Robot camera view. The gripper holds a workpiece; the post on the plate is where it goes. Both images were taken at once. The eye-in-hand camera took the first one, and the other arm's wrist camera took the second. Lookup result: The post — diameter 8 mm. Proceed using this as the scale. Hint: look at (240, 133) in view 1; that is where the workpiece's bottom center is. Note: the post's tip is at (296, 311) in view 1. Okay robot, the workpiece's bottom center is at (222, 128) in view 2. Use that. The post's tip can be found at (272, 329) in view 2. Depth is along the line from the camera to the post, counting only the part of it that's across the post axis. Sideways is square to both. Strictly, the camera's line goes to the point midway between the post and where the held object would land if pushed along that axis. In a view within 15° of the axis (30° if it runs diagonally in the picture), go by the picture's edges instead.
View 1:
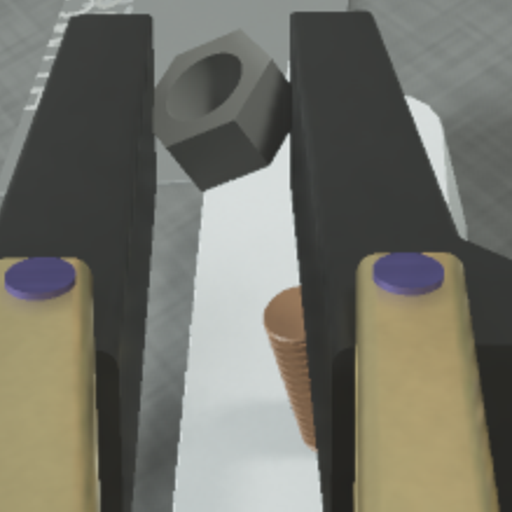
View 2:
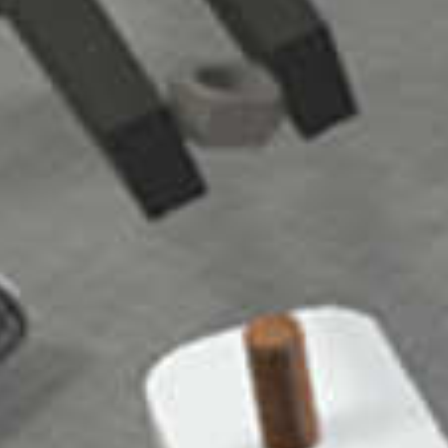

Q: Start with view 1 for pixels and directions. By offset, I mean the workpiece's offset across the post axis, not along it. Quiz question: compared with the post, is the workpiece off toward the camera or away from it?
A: Toward it
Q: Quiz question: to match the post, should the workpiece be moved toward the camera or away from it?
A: Away from it
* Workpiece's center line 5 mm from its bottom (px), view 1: (213, 99)
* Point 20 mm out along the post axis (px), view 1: (253, 176)
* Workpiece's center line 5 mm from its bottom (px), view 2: (227, 92)
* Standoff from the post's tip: 29 mm
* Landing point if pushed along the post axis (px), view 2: (256, 317)
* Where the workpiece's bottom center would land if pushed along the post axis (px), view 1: (306, 338)
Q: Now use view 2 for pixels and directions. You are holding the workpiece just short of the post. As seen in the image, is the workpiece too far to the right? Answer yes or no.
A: No
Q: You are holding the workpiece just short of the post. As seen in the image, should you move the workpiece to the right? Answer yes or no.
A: Yes
